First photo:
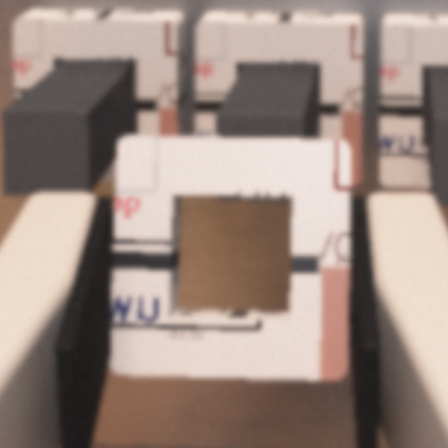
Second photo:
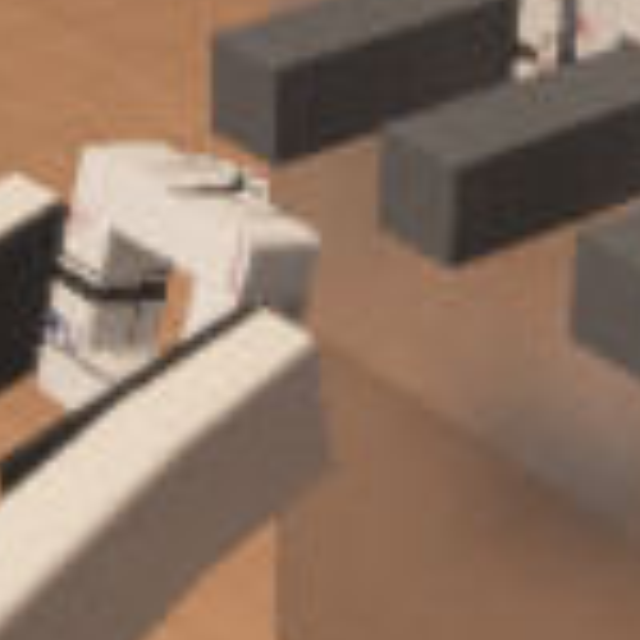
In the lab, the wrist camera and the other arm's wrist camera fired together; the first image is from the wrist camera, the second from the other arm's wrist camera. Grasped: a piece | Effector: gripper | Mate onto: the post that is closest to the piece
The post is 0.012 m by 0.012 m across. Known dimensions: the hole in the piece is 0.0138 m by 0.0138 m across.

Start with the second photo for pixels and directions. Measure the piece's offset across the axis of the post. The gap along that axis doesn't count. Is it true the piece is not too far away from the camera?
No
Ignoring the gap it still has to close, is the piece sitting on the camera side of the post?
No
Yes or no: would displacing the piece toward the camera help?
Yes
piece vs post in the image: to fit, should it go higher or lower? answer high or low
high
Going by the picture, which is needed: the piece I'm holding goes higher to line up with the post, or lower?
higher
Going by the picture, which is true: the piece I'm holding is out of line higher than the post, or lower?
lower
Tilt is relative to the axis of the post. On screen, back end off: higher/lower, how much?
Higher, 11.9°
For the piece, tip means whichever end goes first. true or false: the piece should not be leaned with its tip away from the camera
true
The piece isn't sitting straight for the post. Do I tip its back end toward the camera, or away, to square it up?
Away
